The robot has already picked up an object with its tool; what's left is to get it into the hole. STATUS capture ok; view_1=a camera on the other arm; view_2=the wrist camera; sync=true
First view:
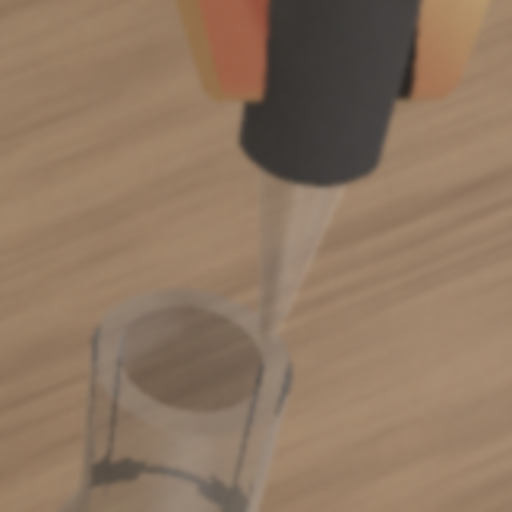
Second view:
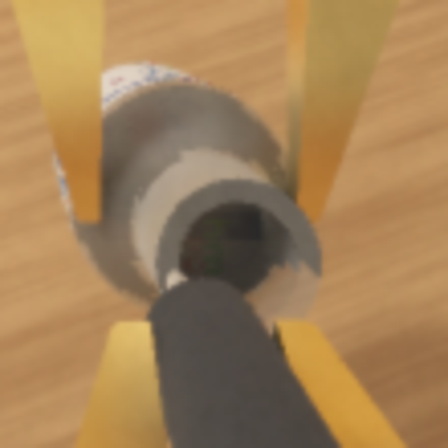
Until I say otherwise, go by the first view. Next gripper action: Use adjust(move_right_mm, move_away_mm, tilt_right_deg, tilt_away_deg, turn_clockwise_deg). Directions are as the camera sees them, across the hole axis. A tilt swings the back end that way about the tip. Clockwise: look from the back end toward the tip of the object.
adjust(-7.4, -4.1, 1, -3, 0)
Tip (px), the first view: x=267, y=336
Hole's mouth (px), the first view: x=190, y=355
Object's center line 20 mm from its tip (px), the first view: x=301, y=178
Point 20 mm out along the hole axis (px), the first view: x=215, y=205
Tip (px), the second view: x=174, y=278
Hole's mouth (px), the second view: x=238, y=263
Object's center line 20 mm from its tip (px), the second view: x=197, y=328
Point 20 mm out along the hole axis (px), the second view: x=271, y=301
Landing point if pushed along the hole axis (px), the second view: x=173, y=276
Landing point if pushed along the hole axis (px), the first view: x=265, y=345
